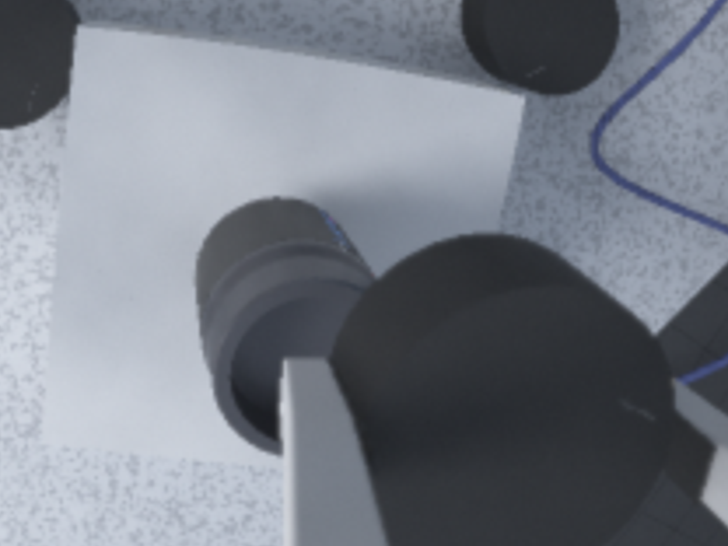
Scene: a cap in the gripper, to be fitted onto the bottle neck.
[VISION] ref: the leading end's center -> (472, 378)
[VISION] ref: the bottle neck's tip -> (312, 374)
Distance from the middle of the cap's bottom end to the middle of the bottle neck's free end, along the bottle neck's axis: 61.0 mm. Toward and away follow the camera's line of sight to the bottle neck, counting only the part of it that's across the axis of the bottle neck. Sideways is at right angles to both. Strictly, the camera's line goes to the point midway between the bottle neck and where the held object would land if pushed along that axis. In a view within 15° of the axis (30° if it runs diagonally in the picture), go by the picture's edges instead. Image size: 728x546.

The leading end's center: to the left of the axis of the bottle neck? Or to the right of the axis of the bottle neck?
Right

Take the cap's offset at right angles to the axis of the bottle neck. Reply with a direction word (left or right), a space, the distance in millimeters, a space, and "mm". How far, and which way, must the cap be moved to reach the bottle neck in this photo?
left 31.0 mm

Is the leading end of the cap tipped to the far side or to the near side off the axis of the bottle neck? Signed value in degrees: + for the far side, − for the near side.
0

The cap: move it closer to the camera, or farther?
Farther

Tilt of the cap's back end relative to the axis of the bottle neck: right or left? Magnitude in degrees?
0 degrees

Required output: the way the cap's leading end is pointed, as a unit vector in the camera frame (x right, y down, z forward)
[0.00, -0.41, 0.91]

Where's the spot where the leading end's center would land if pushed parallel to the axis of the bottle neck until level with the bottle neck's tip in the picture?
(395, 273)

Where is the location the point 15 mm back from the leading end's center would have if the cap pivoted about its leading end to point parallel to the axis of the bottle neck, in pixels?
(498, 415)

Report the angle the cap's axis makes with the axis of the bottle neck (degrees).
0
